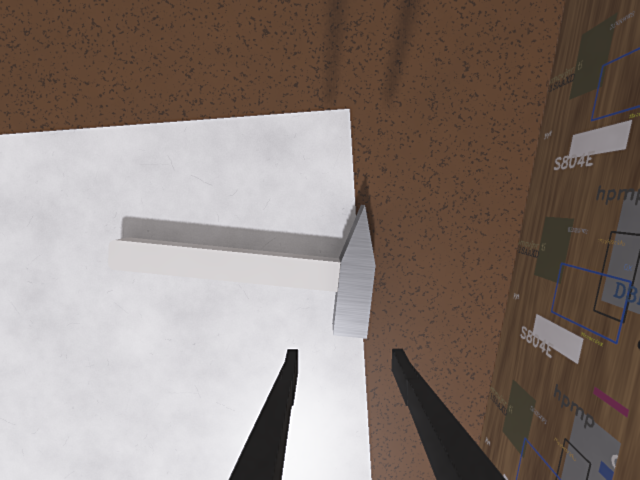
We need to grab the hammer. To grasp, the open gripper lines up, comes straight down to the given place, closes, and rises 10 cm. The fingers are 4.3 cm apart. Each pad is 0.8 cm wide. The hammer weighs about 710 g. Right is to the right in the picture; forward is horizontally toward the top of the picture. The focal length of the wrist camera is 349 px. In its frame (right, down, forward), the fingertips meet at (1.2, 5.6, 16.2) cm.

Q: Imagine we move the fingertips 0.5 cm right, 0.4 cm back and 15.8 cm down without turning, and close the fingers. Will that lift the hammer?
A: No.

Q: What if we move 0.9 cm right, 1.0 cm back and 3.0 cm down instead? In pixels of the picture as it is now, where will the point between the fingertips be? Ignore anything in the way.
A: (357, 352)

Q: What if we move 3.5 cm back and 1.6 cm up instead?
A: (346, 454)

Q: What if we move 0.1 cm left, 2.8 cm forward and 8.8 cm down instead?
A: (335, 264)

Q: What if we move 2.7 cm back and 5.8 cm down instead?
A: (338, 358)

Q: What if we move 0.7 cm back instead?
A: (344, 373)

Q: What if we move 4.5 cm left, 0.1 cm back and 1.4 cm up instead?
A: (239, 377)

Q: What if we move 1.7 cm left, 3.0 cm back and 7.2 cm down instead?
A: (312, 354)

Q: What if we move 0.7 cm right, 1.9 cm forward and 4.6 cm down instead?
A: (351, 293)
